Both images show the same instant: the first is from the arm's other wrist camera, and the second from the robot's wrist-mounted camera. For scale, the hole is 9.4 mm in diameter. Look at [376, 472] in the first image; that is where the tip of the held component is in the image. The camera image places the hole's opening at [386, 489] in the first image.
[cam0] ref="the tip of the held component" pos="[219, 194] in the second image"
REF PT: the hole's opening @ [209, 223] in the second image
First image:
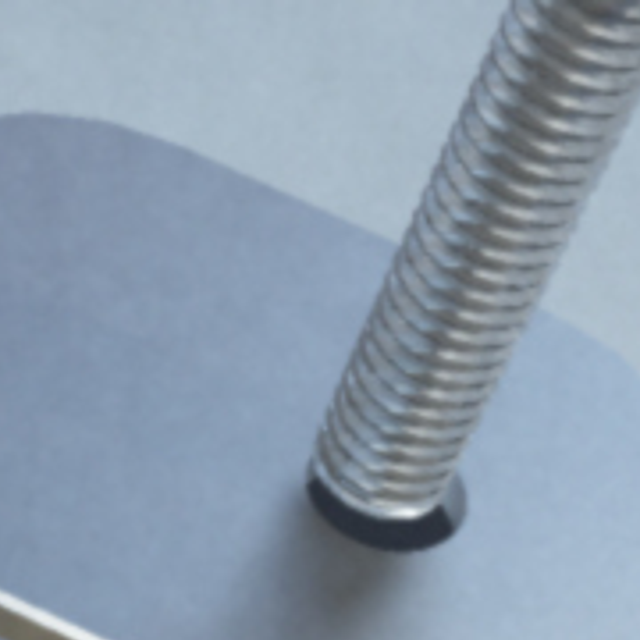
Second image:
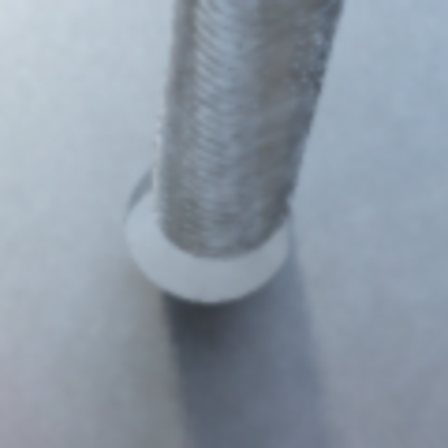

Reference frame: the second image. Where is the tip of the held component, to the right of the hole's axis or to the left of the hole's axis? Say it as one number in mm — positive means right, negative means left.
0.2
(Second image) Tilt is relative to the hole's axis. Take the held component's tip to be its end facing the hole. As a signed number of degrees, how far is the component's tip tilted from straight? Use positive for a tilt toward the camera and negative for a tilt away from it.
-7°
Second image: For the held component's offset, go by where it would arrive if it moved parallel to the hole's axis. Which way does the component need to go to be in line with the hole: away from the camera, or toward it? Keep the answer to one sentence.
It needs to go toward the camera.
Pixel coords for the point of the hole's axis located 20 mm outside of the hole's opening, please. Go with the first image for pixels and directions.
[481, 211]
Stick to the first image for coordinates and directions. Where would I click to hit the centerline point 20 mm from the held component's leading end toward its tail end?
[512, 183]
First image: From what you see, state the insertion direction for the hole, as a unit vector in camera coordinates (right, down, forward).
[-0.17, 0.54, 0.82]
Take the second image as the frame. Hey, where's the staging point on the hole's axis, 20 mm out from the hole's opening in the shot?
[250, 33]
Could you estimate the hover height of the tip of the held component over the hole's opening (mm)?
1.5
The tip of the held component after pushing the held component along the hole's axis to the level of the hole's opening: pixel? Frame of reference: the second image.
[216, 207]
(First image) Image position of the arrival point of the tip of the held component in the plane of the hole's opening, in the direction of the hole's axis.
[369, 491]
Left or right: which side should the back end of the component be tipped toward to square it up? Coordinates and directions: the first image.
Left
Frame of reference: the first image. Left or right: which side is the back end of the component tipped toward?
Right
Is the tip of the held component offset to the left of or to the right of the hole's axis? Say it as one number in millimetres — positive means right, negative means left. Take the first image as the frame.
-0.9
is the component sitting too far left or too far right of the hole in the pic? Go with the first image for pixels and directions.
too far left
